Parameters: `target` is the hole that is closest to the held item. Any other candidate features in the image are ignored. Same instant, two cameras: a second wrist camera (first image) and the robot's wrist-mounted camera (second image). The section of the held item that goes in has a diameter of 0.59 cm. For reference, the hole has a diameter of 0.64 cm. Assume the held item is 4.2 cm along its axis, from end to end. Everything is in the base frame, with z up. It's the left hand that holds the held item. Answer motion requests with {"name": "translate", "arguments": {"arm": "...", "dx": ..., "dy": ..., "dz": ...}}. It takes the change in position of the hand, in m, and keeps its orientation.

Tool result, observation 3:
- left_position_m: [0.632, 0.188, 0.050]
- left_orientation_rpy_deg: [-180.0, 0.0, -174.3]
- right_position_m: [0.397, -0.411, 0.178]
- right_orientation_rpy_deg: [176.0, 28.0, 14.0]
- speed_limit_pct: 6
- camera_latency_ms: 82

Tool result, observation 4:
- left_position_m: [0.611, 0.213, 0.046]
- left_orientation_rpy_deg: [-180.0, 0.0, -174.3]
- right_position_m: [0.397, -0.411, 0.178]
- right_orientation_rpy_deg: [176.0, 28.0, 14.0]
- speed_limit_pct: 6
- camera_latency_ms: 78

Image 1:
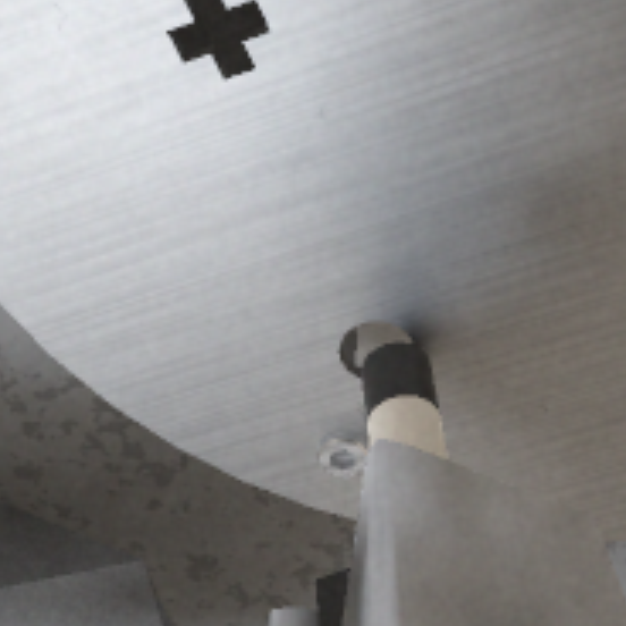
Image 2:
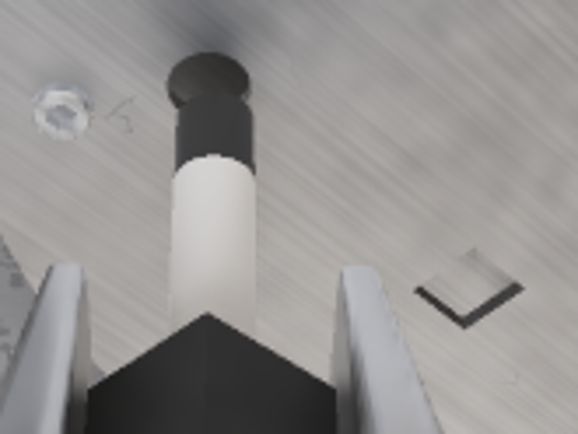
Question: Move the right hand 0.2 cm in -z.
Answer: {"name": "translate", "arguments": {"arm": "right", "dx": 0.000, "dy": 0.000, "dz": -0.002}}
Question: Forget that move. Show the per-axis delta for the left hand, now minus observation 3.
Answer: [-0.021, 0.025, -0.004]
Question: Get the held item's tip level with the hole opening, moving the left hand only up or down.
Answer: {"name": "translate", "arguments": {"arm": "left", "dx": 0.000, "dy": 0.000, "dz": -0.001}}
